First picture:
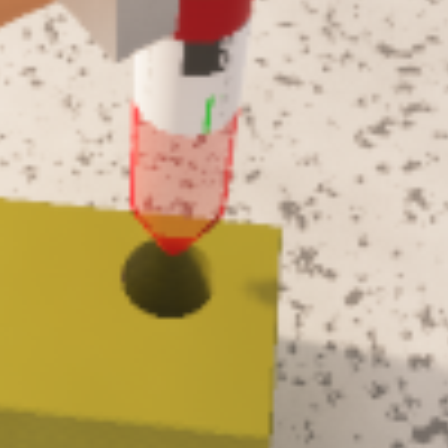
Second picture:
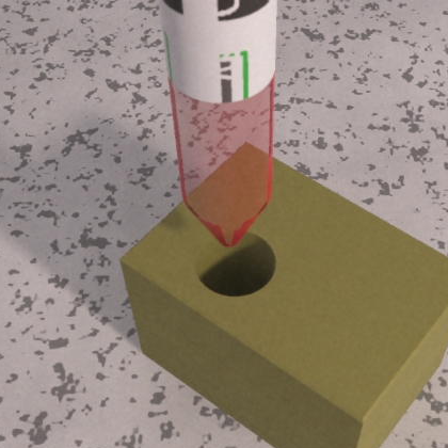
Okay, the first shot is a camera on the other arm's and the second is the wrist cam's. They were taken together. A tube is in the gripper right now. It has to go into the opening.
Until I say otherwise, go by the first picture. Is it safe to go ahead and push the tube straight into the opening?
Not yet. Move the tube 1.5 mm closer to the camera. Then slide it straight in.
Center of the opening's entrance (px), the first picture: (168, 277)
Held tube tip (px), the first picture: (173, 244)
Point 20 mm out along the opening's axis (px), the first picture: (172, 228)
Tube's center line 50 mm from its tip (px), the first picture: (186, 104)
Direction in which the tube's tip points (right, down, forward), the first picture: [-0.01, 0.62, 0.79]
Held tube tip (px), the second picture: (229, 238)
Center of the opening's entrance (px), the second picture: (235, 262)
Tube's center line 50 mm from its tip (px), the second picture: (221, 80)
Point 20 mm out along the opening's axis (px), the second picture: (233, 213)
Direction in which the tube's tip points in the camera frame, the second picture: [-0.01, 0.54, 0.84]
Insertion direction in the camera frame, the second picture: [-0.01, 0.54, 0.84]
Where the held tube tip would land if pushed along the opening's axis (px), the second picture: (230, 265)
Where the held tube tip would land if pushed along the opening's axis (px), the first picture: (171, 271)
